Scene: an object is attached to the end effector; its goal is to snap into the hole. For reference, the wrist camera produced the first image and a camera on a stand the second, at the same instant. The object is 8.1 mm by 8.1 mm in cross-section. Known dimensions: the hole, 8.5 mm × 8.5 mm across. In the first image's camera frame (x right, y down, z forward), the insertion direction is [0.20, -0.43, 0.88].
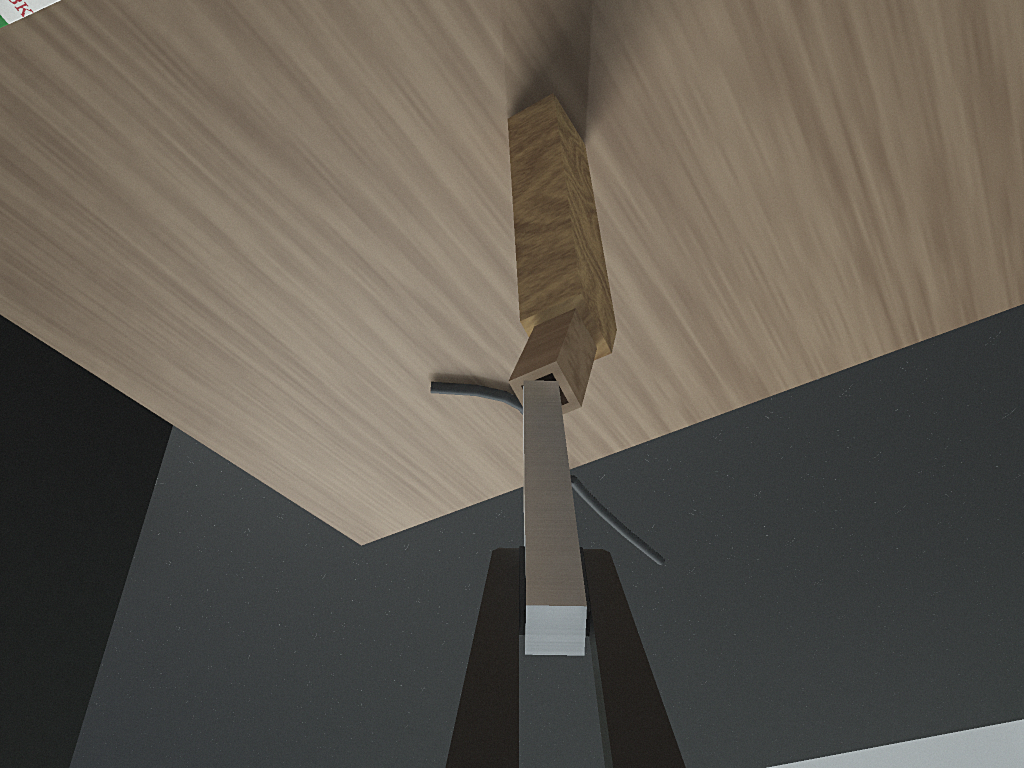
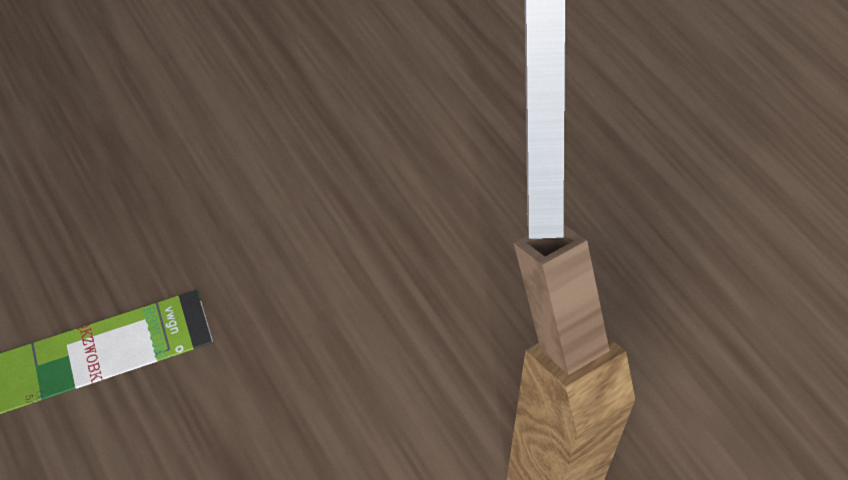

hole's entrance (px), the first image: (544, 394)
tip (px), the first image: (540, 396)
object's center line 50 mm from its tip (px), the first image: (547, 505)
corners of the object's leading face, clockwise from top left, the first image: (523, 380), (558, 380), (557, 413), (522, 412)
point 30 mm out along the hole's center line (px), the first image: (520, 459)
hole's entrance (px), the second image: (549, 241)
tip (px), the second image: (545, 229)
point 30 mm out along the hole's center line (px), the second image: (525, 135)
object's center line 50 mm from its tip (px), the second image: (544, 28)
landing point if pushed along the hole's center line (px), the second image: (547, 240)
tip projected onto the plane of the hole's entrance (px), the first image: (542, 391)

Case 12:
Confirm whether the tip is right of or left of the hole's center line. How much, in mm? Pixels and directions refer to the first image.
left, 0.7 mm

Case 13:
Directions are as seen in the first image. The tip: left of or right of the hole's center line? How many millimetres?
left, 0.7 mm

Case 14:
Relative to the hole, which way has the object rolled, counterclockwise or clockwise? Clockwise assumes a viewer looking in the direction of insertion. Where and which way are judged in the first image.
clockwise

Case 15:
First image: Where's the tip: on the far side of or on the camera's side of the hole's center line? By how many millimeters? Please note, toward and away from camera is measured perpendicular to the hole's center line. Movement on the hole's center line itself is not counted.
camera's side, 0.6 mm

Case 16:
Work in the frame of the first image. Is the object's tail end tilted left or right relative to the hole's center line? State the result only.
right

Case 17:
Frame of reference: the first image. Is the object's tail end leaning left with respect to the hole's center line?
no

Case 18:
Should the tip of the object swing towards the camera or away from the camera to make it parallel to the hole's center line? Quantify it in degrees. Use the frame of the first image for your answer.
towards, 8°
